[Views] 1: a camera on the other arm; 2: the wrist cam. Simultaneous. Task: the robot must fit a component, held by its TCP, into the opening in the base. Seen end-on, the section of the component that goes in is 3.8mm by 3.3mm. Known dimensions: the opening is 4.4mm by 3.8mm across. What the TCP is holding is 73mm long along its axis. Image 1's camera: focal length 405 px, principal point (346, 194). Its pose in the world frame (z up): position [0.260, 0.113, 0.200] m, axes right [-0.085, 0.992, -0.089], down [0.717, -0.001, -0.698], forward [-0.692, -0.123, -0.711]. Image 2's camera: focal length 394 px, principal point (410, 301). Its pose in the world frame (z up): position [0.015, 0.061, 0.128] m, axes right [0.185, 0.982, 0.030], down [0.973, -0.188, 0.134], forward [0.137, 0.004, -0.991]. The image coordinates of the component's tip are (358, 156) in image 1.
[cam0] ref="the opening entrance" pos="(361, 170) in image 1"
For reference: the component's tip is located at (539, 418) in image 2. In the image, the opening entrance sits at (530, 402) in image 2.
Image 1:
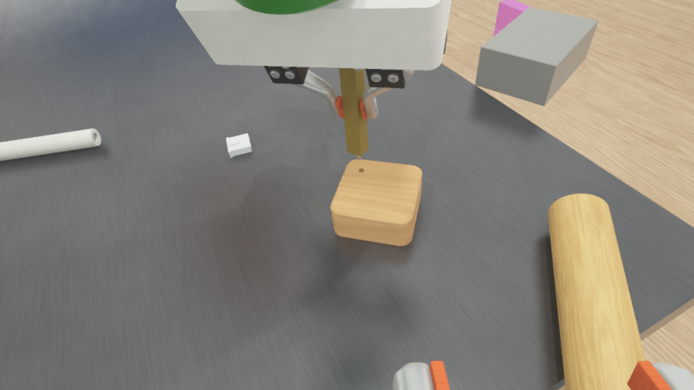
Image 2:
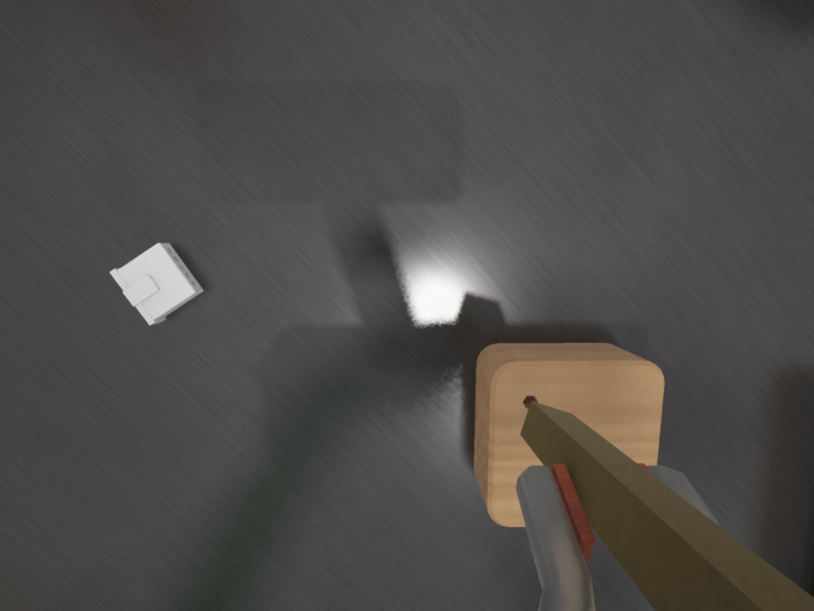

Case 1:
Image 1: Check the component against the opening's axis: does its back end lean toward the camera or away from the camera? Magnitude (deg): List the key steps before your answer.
If it were straight, the component would be seen about 50° from end-on
It's seen about 56° from end-on
Its back end leans 56 - 50 = 6° away from the camera, so its tip points toward the camera
Answer: 6° away
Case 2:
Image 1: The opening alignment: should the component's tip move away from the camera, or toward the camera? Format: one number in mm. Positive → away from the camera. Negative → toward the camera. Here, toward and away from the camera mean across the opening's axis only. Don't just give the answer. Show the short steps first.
Image 1: tip at (358, 156), opening at (361, 170)
Image 2: tip at (539, 418), opening at (530, 402)
Let g be the gap along the axis, d the offset away from image 1's camera, and s the offset to the right in image 1
s ≈ -1.1 mm
In image 1 it looks 8.6 mm out along the axis: 0.74 g + 0.67 d = 8.6
In image 2 it looks 4.3 mm out along the axis: 0.47 g - 0.81 d + 0.34 s = 4.3
Solving: g = 11.0 mm, d = 0.6 mm
Answer: -0.6
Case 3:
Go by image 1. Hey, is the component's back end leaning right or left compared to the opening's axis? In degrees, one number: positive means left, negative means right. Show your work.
Tip at (358, 156)
50 mm back along its center line: (352, 82)
If it were straight, that would be at (352, 87)
The difference has a component of 0.9 px right
At about 1.81 px/mm, that's 0.9 / 1.81 = 0.5 mm
Its back end leans asin(0.5 / 50) = 1° that way, so its tip points left
Answer: -1
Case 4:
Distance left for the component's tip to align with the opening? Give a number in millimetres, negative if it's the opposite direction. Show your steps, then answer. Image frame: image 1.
Tip at (358, 156), opening at (361, 170)
Gap along the axis ≈ 11.0 mm
Pushed straight in, it lands at (359, 169)
Its miss has a component of 1.7 px left
Scale that way ≈ 1.53 px/mm
Offset = 1.7 / 1.53 = 1.1 mm
Answer: -1.1
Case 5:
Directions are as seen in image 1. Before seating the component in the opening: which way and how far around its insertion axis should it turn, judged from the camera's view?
counterclockwise 18°
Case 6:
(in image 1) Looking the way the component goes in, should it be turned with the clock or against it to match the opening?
Against it
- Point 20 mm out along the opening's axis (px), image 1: (359, 146)
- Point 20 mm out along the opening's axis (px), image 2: (558, 435)
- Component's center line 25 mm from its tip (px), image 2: (583, 460)
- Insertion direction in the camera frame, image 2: [-0.03, -0.13, 0.99]
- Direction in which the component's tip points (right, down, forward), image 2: [-0.01, -0.03, 1.00]
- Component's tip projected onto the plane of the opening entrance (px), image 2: (525, 401)
